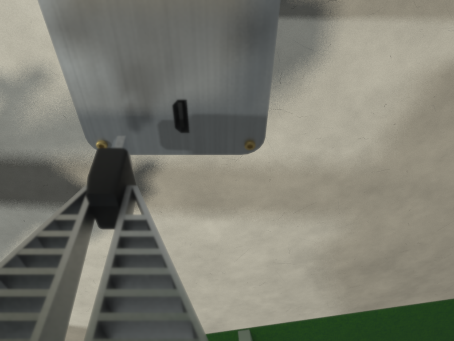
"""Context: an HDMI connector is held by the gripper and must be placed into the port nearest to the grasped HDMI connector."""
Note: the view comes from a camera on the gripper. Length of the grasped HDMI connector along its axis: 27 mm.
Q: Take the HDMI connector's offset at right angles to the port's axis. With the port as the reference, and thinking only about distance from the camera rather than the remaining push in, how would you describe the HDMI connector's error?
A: Further from the camera than the target

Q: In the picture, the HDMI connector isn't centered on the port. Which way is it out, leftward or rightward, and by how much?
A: Leftward, 17.2 mm
